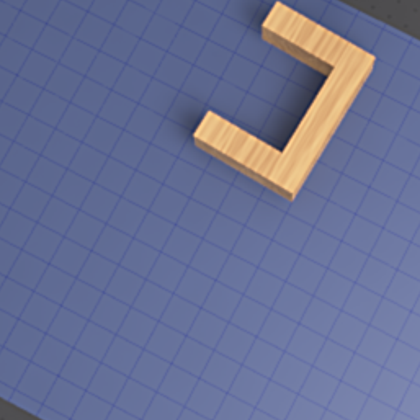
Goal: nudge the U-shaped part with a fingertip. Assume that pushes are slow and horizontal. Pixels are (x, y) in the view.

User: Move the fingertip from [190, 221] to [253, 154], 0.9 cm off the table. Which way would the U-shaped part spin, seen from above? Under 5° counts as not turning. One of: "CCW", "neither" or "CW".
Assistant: neither
